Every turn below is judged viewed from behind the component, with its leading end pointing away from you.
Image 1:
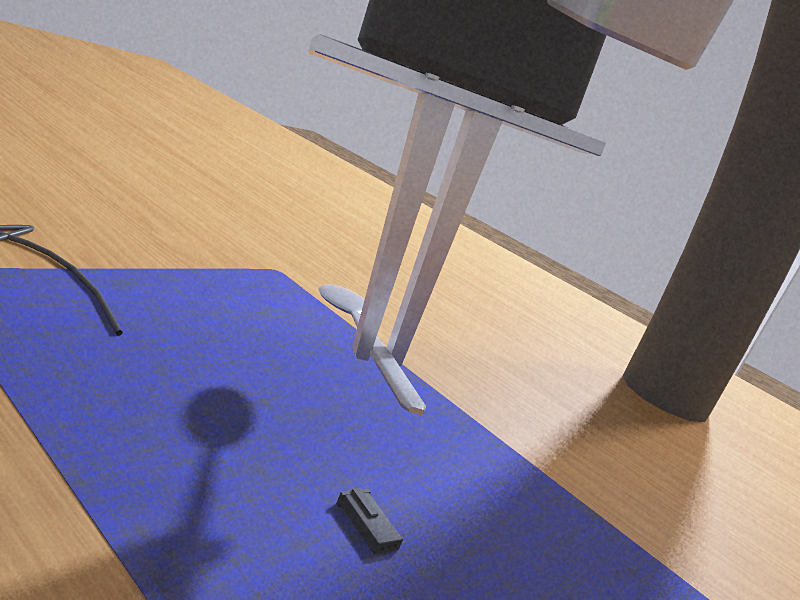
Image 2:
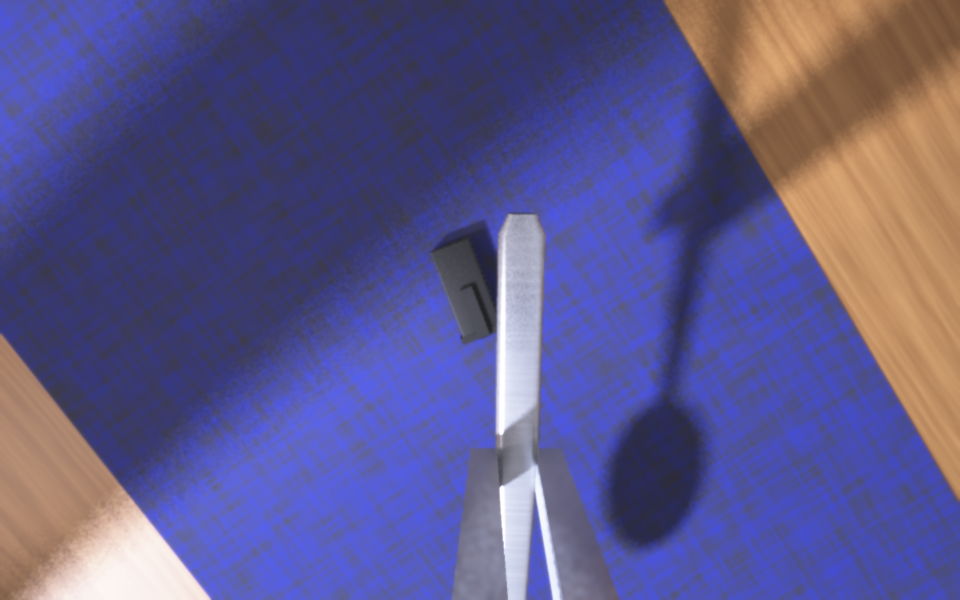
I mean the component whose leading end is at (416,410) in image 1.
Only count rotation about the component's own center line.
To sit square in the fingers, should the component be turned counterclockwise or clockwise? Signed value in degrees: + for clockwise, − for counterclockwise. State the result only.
3
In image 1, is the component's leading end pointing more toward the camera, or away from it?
toward
